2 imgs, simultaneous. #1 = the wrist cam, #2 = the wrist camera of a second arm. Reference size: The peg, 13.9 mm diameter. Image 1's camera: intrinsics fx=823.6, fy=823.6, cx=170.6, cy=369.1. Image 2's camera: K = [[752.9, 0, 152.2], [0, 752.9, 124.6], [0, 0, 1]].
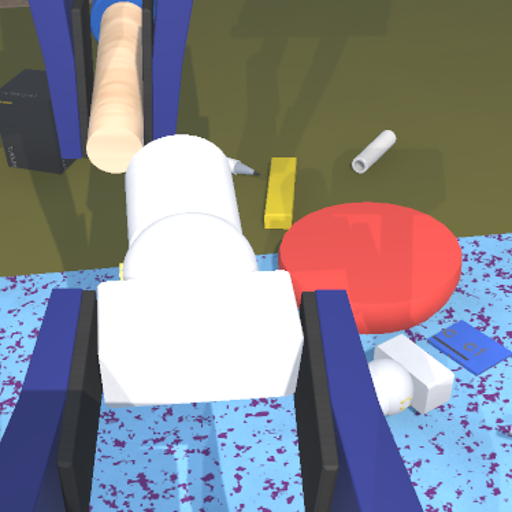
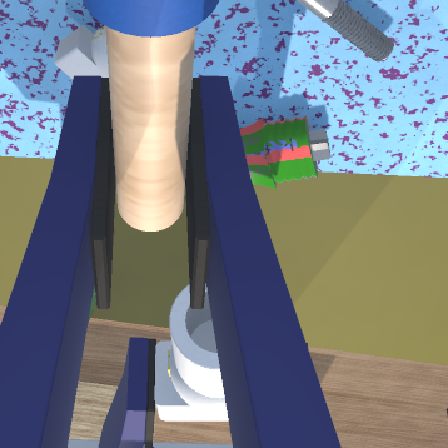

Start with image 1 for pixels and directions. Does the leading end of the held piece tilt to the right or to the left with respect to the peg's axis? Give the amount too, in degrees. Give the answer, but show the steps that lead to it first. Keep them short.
Leading end at (178, 178)
50 mm back along its center line: (200, 363)
If it were straight, that would be at (177, 360)
The difference has a component of 22.6 px to the right
At about 5.74 px/mm, that's 22.6 / 5.74 = 3.9 mm
Its back end leans asin(3.9 / 50) = 4° that way, so its leading end points to the left
=> Left, 4 degrees
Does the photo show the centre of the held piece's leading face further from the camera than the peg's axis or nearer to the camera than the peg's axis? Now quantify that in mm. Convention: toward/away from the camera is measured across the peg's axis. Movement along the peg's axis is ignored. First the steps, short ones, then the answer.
Image 1: leading end at (178, 178), peg at (114, 150)
Image 2: leading end at (218, 320), peg at (150, 202)
Let g be the gap along the axis, d the offset away from image 1's camera, and s the offset to the right in image 1
s ≈ 14.7 mm
In image 1 it looks 4.4 mm out along the axis: 0.59 g + 0.8 d - 0.05 s = 4.4
In image 2 it looks 26.9 mm out along the axis: 0.51 g - 0.86 d - 0.05 s = 26.9
Solving: g = 29.0 mm, d = -15.0 mm
=> Nearer, 15.0 mm
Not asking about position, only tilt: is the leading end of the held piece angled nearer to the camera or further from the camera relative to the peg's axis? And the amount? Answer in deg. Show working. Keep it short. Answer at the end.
If it were straight, the held piece would be seen about 38° from end-on
It's seen about 39° from end-on
Its back end leans 39 - 38 = 1° further from the camera, so its leading end points nearer to the camera
=> Nearer, 1 degree
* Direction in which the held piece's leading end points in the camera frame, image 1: [-0.07, -0.79, 0.61]
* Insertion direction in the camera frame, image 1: [0.01, -0.78, 0.63]
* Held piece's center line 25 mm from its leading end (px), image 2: (218, 357)
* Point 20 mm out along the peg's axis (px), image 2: (150, 246)
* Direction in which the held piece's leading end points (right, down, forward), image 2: [-0.07, -0.58, -0.81]
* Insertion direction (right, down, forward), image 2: [0.00, -0.60, -0.80]
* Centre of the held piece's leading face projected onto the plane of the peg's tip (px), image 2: (228, 263)
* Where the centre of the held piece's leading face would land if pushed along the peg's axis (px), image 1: (178, 100)
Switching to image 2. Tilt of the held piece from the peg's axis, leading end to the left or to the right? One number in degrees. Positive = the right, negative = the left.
-4
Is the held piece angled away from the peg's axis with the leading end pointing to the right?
No
